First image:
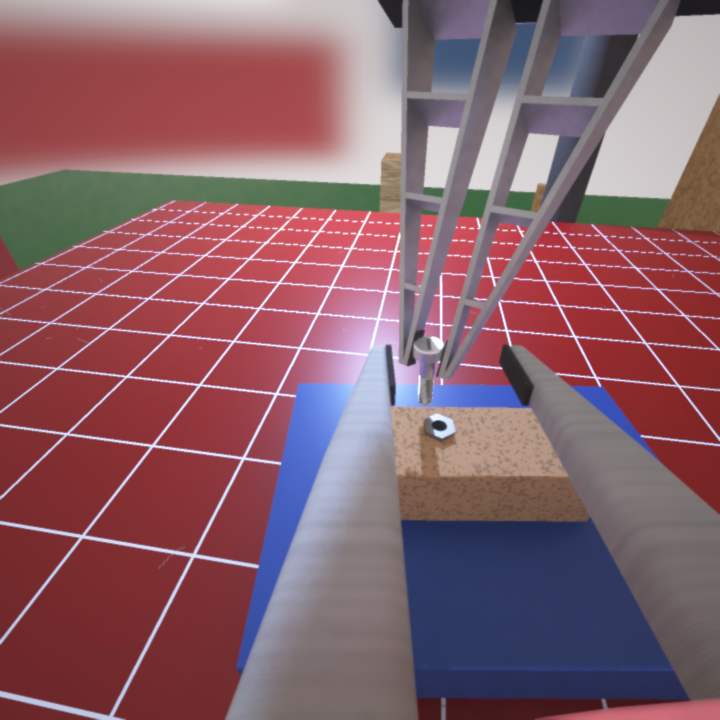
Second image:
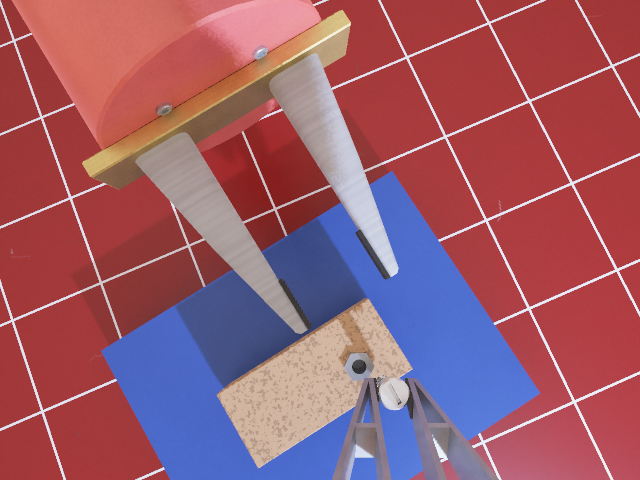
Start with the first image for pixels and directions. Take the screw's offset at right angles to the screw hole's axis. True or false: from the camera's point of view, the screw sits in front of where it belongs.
False

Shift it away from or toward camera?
Toward

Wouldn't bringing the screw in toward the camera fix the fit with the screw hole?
Yes

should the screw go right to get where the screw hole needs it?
yes

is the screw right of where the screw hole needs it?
no

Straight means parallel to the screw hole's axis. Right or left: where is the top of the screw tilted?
left

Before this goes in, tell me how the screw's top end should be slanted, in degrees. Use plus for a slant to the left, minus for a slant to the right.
-3.0°

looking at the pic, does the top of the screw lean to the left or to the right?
left
